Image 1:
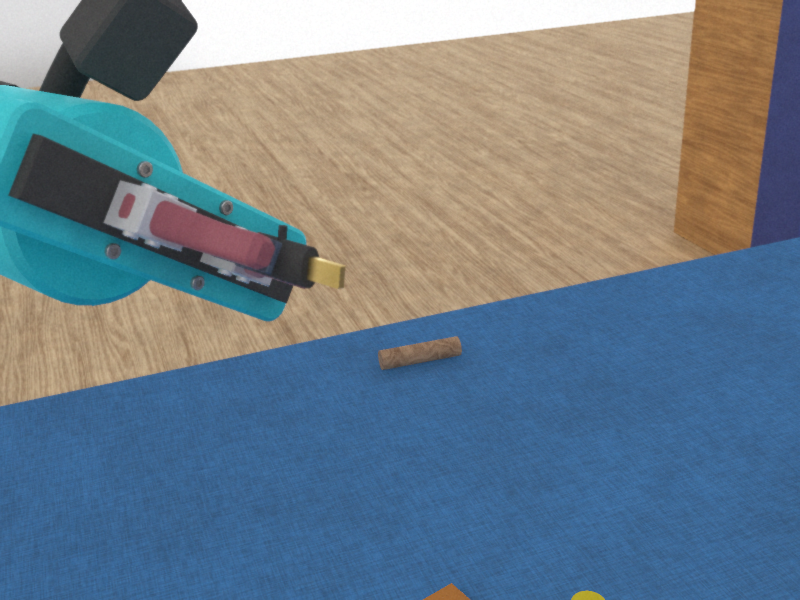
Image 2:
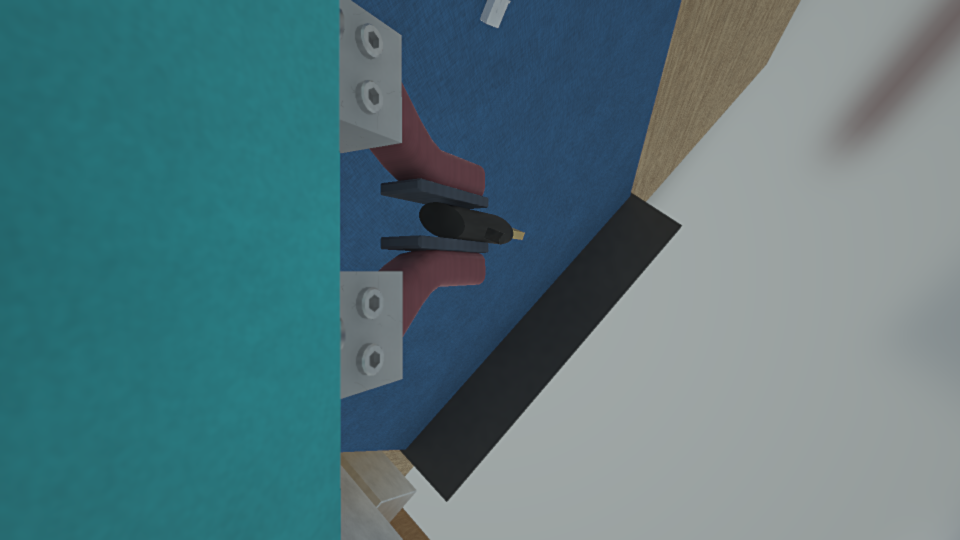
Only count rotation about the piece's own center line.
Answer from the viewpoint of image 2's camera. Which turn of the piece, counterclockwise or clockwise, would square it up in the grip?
counterclockwise
